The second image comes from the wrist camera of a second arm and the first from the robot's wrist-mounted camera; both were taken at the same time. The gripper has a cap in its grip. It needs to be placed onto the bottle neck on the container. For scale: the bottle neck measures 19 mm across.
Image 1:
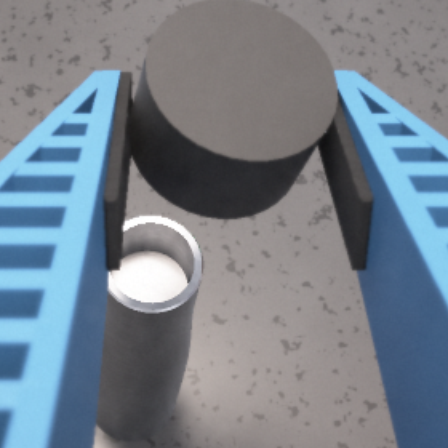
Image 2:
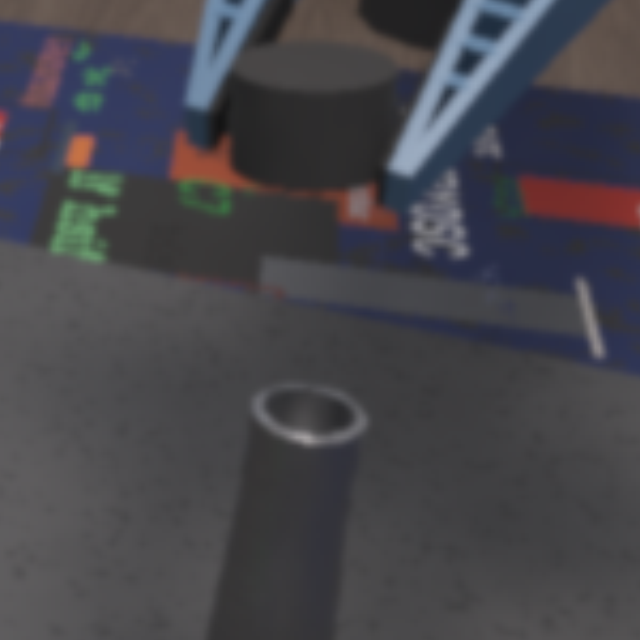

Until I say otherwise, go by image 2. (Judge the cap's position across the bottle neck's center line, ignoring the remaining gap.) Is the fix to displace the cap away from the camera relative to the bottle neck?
No

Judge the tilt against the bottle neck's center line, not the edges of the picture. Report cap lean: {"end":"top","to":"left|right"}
{"end":"top","to":"left"}

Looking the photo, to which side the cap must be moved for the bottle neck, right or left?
Right

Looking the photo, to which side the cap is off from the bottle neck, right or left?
Left
